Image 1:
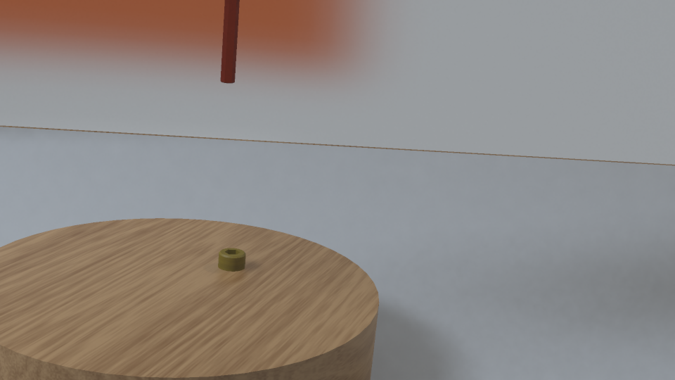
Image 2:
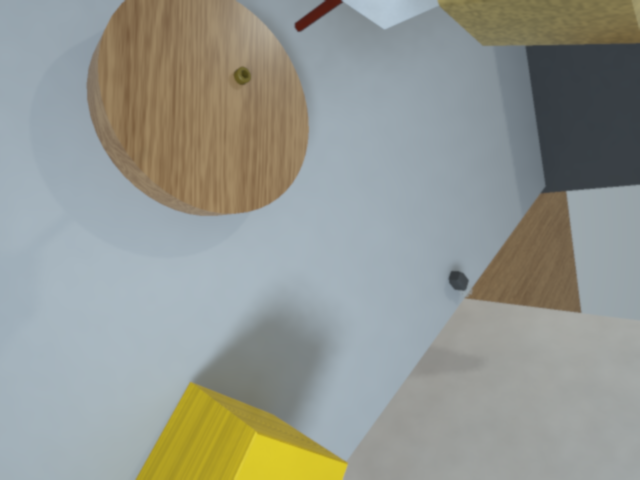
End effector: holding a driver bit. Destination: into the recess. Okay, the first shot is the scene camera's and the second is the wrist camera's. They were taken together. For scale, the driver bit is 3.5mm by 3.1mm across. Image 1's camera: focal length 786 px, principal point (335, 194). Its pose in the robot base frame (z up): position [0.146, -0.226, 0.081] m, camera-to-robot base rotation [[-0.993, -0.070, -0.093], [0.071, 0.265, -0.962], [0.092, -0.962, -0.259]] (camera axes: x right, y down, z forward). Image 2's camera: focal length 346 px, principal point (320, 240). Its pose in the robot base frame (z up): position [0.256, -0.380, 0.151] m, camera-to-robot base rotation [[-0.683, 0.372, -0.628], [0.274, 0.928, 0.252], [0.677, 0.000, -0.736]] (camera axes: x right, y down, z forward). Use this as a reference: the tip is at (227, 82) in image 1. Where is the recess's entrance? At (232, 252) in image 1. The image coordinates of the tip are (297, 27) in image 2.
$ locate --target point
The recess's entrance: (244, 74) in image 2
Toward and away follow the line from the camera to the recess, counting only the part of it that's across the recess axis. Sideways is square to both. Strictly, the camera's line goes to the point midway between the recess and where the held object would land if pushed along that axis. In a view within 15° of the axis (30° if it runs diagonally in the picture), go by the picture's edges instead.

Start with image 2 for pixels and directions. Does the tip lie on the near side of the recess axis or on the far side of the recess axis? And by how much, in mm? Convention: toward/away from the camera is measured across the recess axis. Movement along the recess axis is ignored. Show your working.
Image 2: tip at (297, 27), recess at (244, 74)
Image 1: tip at (227, 82), recess at (232, 252)
Let g be the gap along the axis, d the offset away from image 2's camera, and s the offset downward in image 2
s ≈ -2.8 mm
In image 2 it looks 24.7 mm out along the axis: 0.62 g + 0.78 d + 0.01 s = 24.7
In image 1 it looks 41.4 mm out along the axis: 0.94 g + 0.11 d - 0.32 s = 41.4
Solving: g = 43.4 mm, d = -2.8 mm
=> 2.8 mm to the near side
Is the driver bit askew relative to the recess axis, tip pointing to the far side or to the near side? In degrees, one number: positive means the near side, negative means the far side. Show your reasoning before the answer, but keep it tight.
Tip at (297, 27)
10 mm back along its center line: (316, 14)
If it were straight, that would be at (316, 14)
The difference has a component of 0.0 px to the far side
At about 1.95 px/mm, that's 0.0 / 1.95 = 0.0 mm
Its tail end leans asin(0.0 / 10) = 0° that way
=> 0
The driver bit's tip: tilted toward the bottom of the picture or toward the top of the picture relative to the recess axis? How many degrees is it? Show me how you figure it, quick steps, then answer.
Tip at (297, 27)
10 mm back along its center line: (316, 14)
If it were straight, that would be at (316, 14)
The difference has a component of 0.0 px toward the top of the picture
At about 3.43 px/mm, that's 0.0 / 3.43 = 0.0 mm
Its tail end leans asin(0.0 / 10) = 0° that way
=> 0 degrees
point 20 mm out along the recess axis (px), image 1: (237, 177)
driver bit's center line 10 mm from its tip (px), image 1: (229, 41)
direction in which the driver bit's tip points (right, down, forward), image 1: [-0.09, 0.96, 0.26]
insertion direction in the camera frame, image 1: [-0.09, 0.96, 0.26]
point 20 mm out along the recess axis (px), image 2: (269, 57)
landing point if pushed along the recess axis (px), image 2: (236, 71)
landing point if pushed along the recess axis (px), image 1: (218, 249)
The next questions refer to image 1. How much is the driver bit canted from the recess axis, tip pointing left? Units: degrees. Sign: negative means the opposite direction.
0
